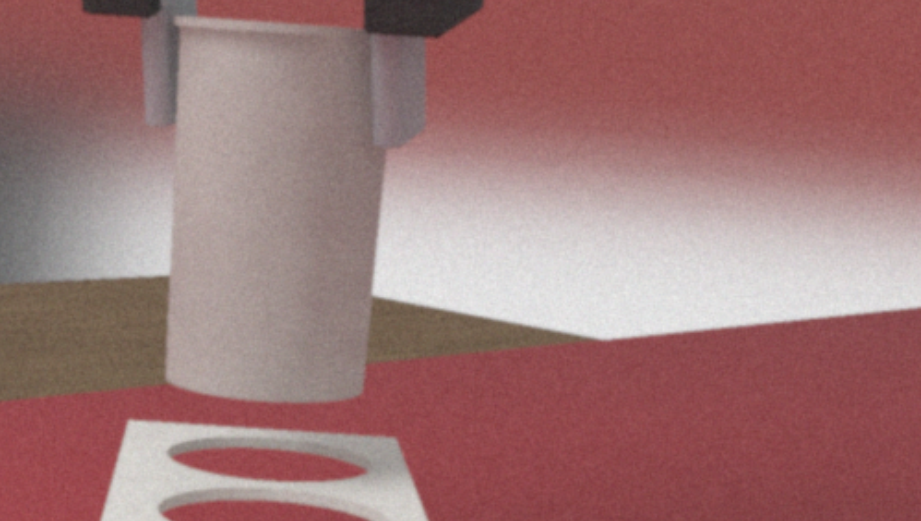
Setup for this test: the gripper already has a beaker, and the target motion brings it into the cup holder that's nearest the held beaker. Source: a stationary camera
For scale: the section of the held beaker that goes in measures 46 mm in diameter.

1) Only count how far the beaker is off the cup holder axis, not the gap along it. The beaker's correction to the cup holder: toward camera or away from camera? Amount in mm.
Away from camera, 6 mm.

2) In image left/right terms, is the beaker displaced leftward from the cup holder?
Yes

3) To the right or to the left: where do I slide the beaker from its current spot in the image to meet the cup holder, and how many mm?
To the right, 2 mm

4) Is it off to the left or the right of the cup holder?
left
